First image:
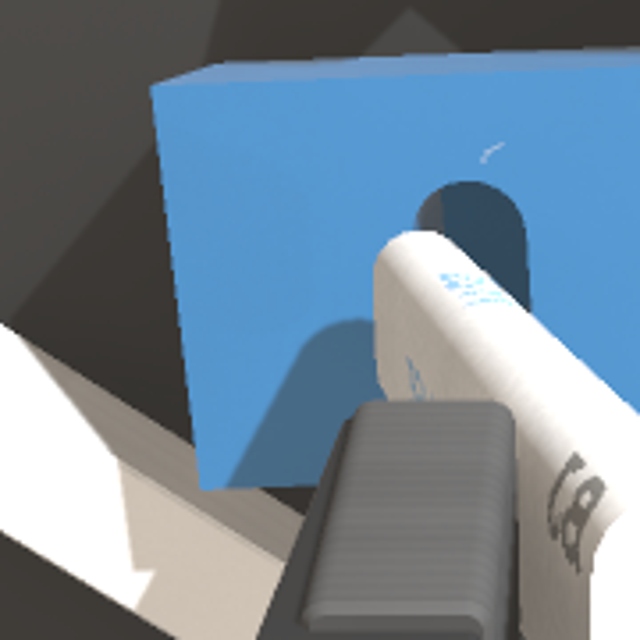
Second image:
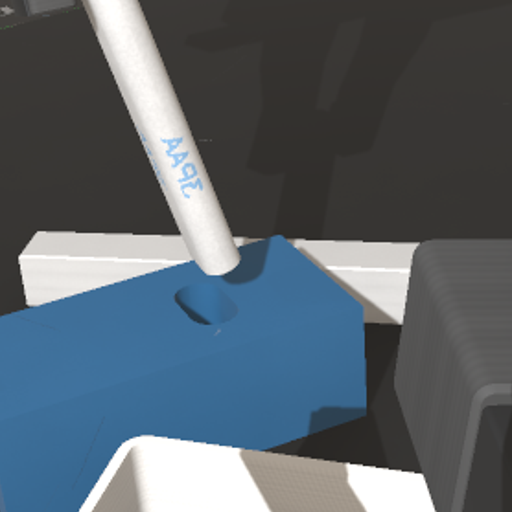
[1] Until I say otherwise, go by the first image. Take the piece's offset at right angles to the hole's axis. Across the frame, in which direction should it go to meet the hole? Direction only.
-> right

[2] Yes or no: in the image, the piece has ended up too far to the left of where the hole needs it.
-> Yes

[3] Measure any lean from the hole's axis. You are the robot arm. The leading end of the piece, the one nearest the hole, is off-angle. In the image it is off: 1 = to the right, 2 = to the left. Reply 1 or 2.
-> 2

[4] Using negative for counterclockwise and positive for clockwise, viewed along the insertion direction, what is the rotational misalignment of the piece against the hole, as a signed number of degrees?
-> +3°

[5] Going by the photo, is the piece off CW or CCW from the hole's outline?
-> It's off 3° CW.

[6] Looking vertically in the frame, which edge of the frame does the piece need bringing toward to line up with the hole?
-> The top edge
